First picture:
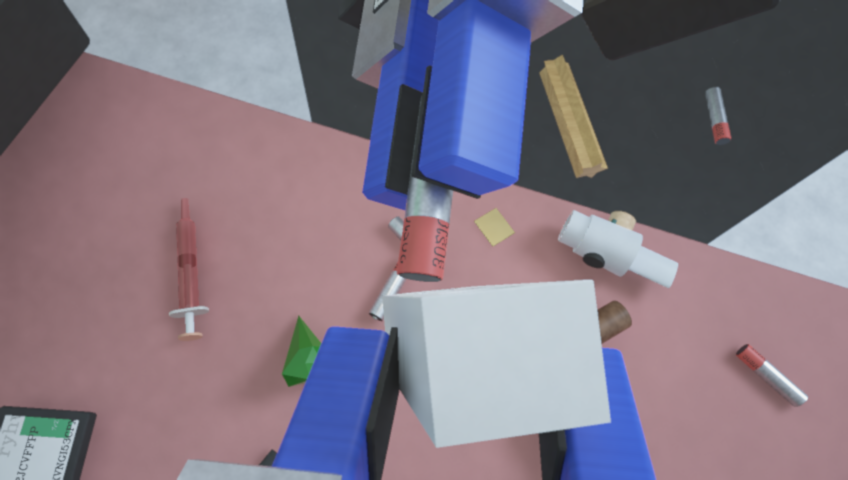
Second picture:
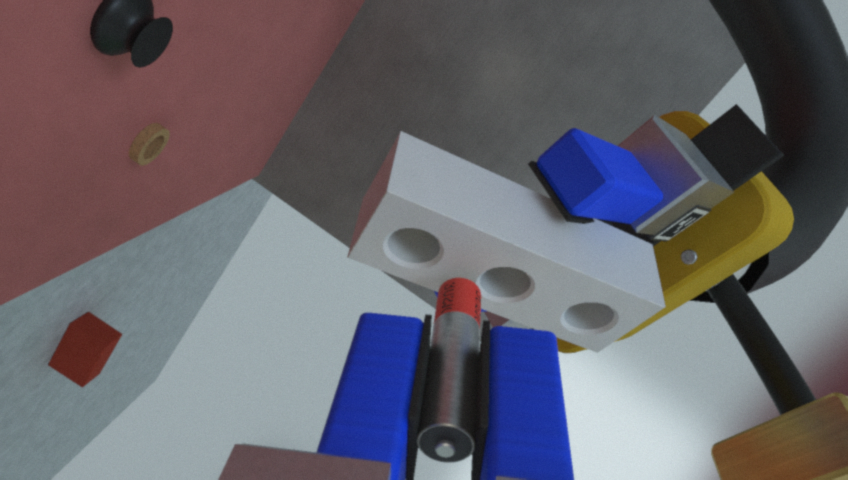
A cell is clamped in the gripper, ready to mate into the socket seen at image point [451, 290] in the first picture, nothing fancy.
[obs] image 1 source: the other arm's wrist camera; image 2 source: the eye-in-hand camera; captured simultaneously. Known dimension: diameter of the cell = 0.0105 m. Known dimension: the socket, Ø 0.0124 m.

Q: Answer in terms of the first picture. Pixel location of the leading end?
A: (419, 277)

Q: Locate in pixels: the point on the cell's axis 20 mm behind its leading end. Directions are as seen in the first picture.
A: (430, 193)

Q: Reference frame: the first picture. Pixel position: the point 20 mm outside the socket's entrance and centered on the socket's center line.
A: (442, 195)

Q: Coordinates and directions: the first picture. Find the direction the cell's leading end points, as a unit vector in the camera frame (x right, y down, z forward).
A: [-0.12, 0.97, -0.23]

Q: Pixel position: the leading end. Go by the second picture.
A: (459, 294)

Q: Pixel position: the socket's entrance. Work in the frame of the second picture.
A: (505, 285)

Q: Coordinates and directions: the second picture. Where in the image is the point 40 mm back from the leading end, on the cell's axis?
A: (447, 427)

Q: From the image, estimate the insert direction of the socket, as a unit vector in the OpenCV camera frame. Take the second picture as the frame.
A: [0.11, -0.73, 0.67]

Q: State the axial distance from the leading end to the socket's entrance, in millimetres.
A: 3.4 mm

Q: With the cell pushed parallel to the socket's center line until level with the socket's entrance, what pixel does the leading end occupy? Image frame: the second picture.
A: (460, 283)

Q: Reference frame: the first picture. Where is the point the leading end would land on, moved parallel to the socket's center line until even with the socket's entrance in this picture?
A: (420, 293)

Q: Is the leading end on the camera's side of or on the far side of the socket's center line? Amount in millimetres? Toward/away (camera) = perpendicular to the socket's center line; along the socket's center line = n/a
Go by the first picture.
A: far side, 8.6 mm

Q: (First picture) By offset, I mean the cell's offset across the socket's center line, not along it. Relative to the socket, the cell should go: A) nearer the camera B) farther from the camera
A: A

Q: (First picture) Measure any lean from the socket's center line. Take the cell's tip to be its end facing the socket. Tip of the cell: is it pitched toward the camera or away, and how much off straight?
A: Toward, 9°

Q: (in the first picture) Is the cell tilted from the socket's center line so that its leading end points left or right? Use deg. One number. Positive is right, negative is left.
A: -13

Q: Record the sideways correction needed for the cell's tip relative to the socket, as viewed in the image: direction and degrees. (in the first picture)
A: Right, 13°
